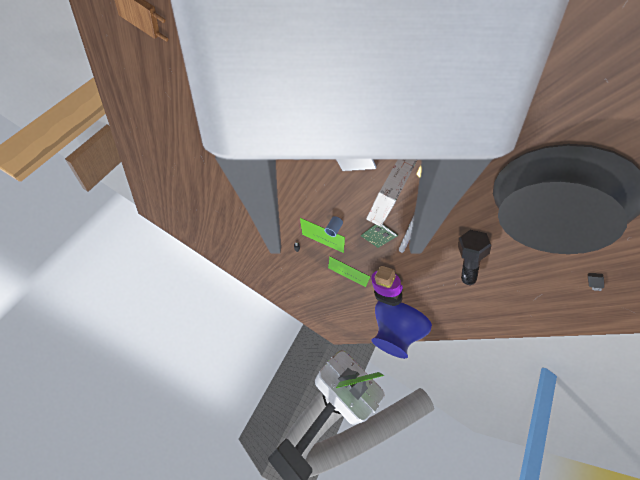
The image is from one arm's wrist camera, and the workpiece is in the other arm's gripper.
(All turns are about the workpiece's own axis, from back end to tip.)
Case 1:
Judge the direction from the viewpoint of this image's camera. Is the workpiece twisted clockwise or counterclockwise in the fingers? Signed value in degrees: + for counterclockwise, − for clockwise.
-31.3
